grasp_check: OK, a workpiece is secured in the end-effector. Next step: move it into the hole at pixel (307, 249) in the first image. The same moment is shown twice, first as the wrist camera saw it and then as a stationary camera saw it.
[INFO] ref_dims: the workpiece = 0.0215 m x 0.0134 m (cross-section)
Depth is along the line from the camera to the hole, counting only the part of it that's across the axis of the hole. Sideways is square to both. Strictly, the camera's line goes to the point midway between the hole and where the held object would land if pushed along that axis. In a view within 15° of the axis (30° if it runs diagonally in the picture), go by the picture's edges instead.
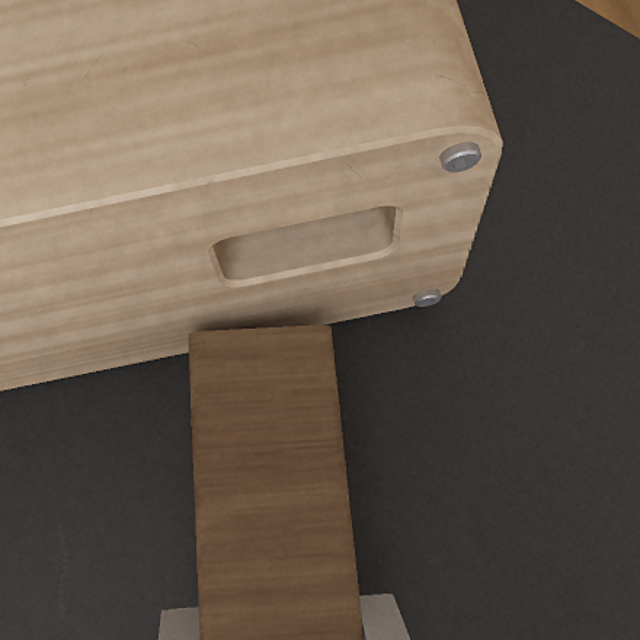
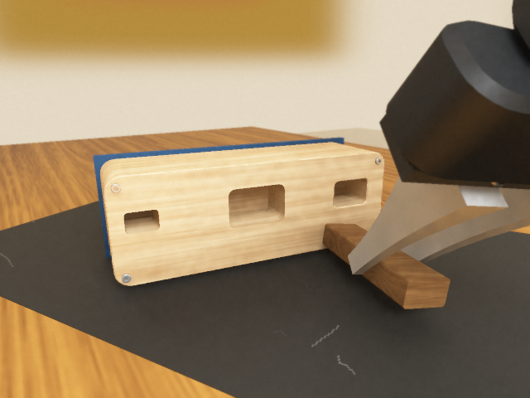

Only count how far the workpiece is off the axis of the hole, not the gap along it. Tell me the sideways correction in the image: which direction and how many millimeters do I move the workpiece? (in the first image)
Right, 9.4 mm
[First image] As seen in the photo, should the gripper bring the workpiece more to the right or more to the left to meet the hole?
It should bring it more to the right.
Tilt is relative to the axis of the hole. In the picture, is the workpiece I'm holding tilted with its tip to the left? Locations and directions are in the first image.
No
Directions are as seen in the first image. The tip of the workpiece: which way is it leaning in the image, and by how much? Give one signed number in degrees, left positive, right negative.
-6°
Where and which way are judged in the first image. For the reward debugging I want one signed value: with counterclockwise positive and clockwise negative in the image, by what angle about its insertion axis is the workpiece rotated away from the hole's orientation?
-8°
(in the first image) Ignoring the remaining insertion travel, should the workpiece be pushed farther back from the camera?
No.
